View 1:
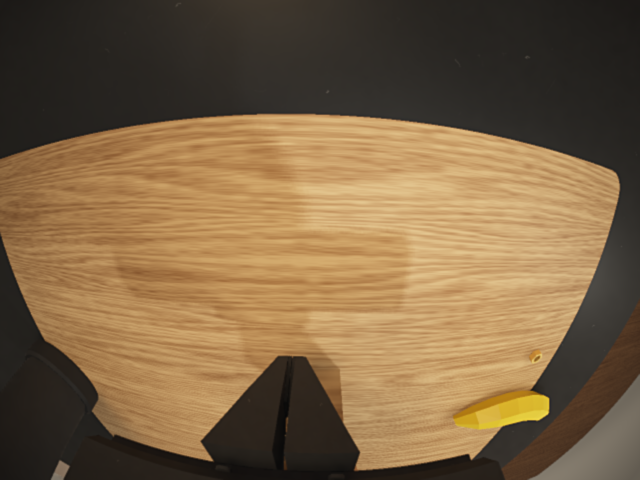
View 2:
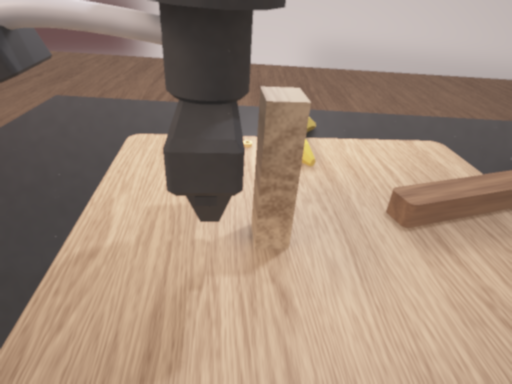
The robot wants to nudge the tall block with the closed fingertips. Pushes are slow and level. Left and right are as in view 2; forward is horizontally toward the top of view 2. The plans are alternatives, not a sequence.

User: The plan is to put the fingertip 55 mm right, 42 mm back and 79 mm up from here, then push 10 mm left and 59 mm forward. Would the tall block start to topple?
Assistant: Yes

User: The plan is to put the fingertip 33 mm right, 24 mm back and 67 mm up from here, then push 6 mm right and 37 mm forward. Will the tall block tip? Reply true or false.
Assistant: true

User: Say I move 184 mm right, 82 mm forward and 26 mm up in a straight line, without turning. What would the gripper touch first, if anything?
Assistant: The tall block
